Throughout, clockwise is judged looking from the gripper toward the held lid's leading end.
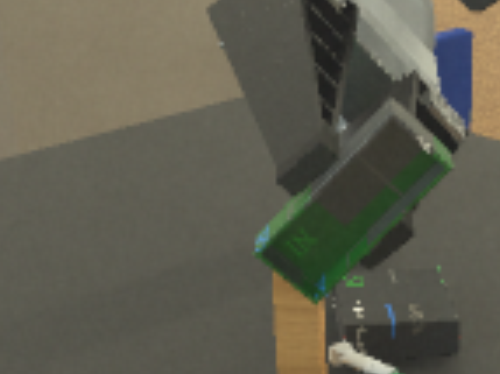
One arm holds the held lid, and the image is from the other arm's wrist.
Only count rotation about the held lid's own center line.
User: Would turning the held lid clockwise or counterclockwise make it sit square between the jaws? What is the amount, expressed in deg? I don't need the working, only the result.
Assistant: counterclockwise, 5 degrees
